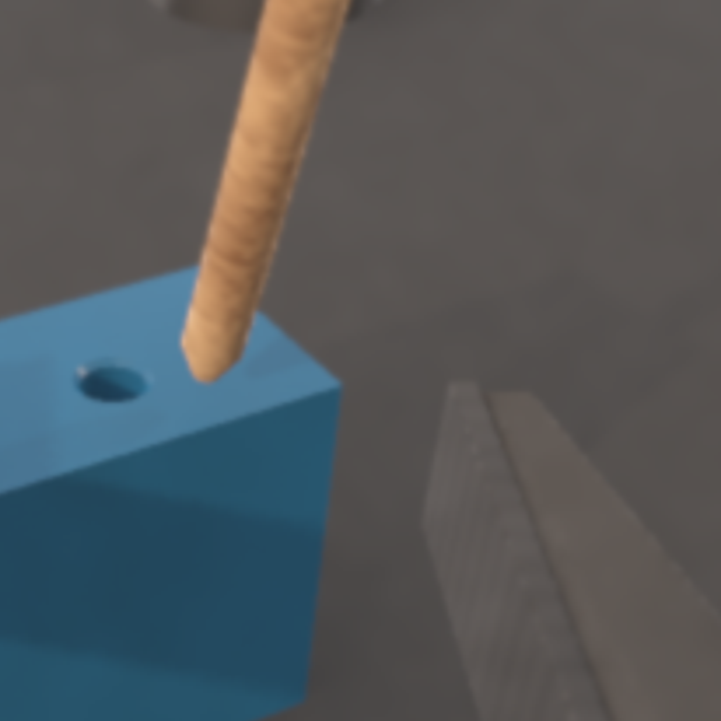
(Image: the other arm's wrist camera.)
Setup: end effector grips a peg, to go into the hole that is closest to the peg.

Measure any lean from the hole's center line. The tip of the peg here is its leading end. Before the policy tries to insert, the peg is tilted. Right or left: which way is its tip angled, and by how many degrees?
Left, 9 degrees

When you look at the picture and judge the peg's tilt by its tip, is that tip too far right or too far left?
The tip is too far left.

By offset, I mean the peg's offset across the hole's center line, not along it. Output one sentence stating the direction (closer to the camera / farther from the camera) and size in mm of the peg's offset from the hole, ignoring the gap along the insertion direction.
The peg is 2.8 mm closer to the camera.

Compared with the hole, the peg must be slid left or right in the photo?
Left

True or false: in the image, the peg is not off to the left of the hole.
True

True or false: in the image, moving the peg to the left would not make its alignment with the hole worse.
True

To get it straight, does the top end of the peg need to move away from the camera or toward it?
Away

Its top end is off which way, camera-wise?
Toward the camera.
